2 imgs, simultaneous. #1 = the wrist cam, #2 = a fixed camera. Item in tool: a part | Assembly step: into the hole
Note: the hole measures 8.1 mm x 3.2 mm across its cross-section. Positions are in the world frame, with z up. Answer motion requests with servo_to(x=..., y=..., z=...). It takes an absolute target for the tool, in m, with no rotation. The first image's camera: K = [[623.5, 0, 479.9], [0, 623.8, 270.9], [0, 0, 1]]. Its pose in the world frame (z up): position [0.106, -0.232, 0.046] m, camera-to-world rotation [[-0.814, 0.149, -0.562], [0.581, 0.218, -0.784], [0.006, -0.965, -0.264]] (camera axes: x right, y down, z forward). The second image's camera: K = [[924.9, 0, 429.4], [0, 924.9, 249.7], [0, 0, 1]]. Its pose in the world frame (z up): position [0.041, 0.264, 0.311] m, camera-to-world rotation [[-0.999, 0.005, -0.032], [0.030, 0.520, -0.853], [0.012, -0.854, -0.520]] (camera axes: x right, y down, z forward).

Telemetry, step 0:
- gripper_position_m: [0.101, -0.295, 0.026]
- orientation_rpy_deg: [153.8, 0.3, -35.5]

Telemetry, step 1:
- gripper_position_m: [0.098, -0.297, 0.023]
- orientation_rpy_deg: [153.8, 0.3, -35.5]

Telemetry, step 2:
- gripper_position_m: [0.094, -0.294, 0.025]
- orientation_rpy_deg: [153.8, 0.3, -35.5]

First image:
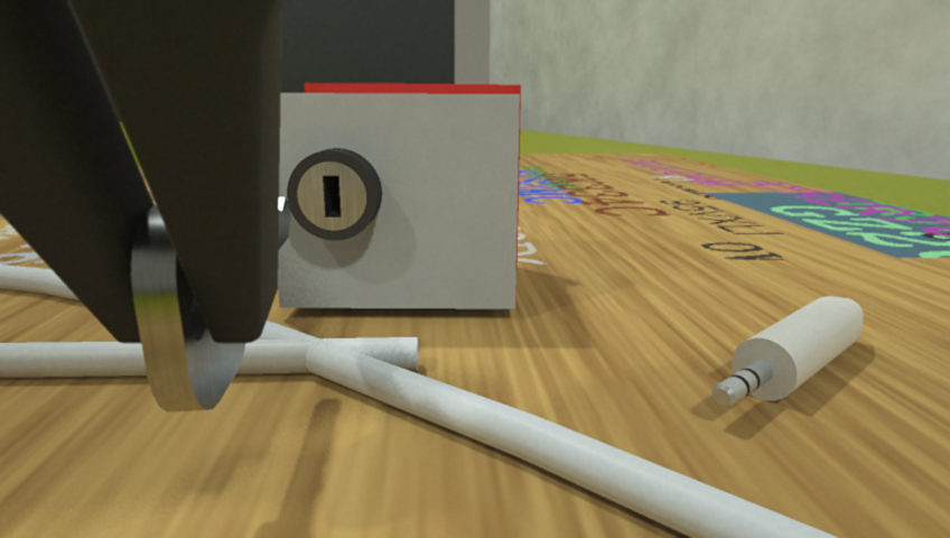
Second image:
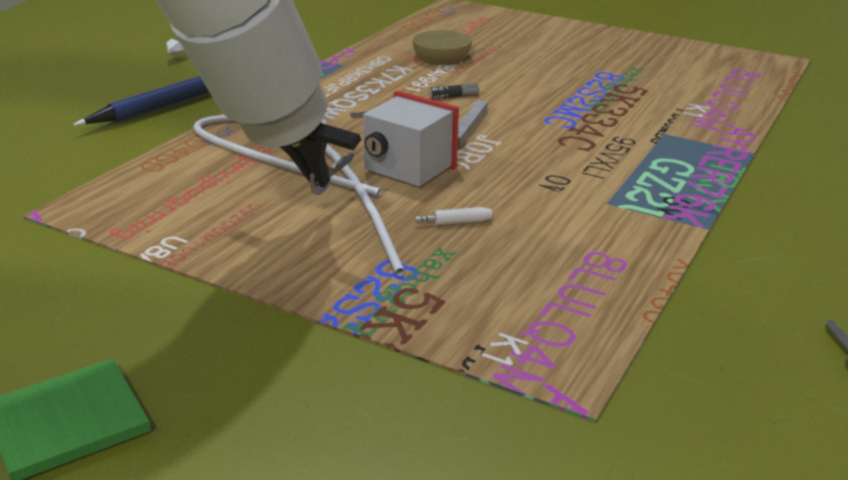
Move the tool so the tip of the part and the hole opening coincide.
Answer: servo_to(x=0.079, y=-0.309, z=0.024)

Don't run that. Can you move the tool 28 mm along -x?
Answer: servo_to(x=0.066, y=-0.294, z=0.025)

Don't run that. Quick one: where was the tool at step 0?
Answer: [0.101, -0.295, 0.026]
